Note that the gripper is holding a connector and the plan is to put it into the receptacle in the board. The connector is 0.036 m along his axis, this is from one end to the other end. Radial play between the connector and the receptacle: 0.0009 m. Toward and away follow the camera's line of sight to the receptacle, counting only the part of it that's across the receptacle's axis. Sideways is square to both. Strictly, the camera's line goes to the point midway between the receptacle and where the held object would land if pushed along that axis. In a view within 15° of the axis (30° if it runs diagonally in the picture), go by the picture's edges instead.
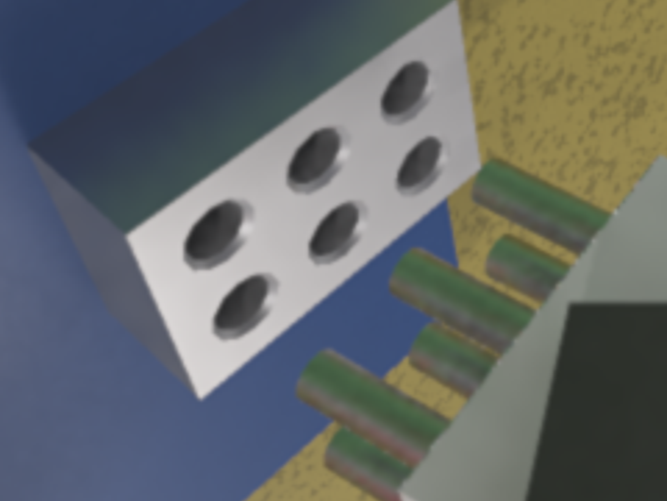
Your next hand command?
Swing the connector's back end 9° down in the image and 3° closer to the camera, pivoting on its leading end. Move the connector 3.2 mm up in the image and 5.4 mm farther from the camera. Then push it straight in.
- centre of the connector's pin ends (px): (415, 309)
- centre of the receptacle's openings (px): (329, 197)
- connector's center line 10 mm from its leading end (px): (503, 358)
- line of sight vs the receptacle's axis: 56°
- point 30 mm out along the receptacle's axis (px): (540, 364)
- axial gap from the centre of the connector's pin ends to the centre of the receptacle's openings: 19.0 mm
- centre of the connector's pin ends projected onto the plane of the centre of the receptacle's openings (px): (284, 202)
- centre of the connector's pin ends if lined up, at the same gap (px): (458, 299)
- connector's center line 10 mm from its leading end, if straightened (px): (491, 371)
